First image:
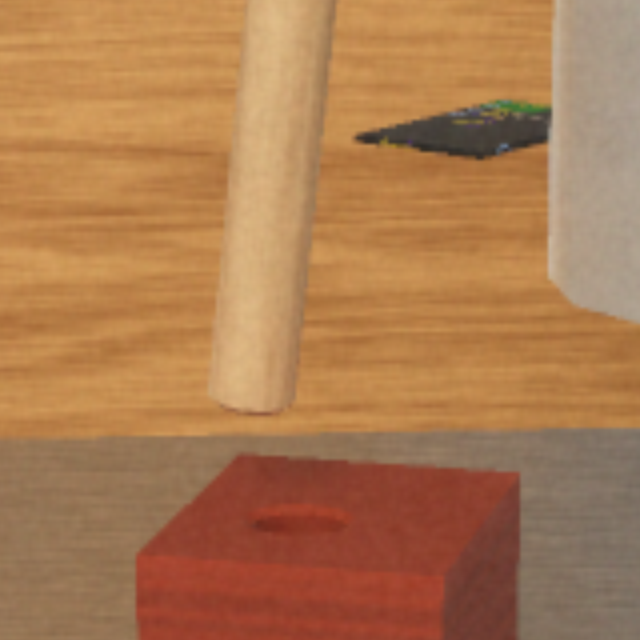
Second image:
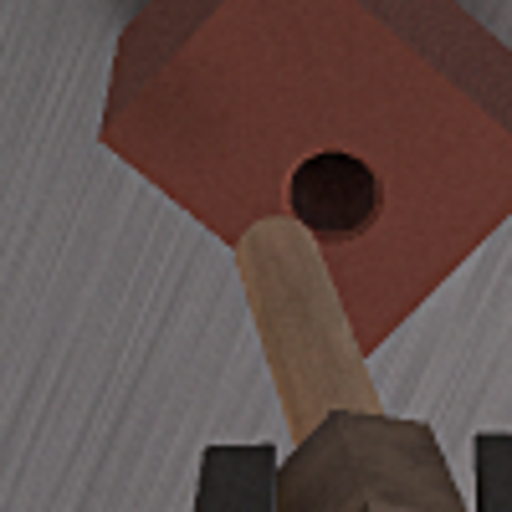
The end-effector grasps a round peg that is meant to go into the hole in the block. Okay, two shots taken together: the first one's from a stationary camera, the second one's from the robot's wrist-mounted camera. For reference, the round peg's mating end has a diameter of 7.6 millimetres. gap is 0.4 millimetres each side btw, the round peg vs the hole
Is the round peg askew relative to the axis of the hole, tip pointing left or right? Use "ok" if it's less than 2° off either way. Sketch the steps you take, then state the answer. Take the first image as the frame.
Tip at (250, 403)
30 mm back along its center line: (284, 67)
If it were straight, that would be at (250, 57)
The difference has a component of 34.3 px right
At about 11.9 px/mm, that's 34.3 / 11.9 = 2.9 mm
Its back end leans asin(2.9 / 30) = 6° that way, so its tip points left
Answer: Left
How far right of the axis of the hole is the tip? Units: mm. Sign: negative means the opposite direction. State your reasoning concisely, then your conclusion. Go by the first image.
Tip at (250, 403), hole at (298, 519)
Gap along the axis ≈ 9.4 mm
Pushed straight in, it lands at (250, 507)
Its miss has a component of 47.9 px left
Scale that way ≈ 11.5 px/mm
Offset = 47.9 / 11.5 = 4.2 mm
Answer: -4.2
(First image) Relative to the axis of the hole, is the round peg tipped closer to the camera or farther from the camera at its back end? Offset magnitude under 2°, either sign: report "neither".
Closer
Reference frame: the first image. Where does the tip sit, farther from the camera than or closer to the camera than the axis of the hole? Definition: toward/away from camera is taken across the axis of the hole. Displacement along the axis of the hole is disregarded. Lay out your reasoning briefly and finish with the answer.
The first image: tip at (250, 403), hole at (298, 519)
The second image: tip at (275, 252), hole at (333, 195)
Let g be the gap along the axis, d the offset away from the first image's camera, and s the offset to the right in the first image
s ≈ -4.2 mm
In the first image it looks 10.1 mm out along the axis: 0.96 g + 0.27 d = 10.1
In the second image it looks -5.4 mm across the axis (right is positive): -0.87 d + 0.49 s = -5.4
Solving: g = 9.4 mm, d = 3.8 mm
Answer: Farther
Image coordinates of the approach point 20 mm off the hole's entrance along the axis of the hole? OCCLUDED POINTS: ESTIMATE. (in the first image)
(299, 292)
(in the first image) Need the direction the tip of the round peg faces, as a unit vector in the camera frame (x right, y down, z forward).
[-0.12, 0.91, 0.40]
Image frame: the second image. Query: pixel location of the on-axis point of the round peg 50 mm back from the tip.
(362, 492)
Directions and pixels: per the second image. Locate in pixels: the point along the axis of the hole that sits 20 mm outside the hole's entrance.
(335, 280)
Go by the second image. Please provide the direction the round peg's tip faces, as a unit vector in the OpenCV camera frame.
[-0.12, -0.32, 0.94]
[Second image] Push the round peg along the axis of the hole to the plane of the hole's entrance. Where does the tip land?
(276, 213)
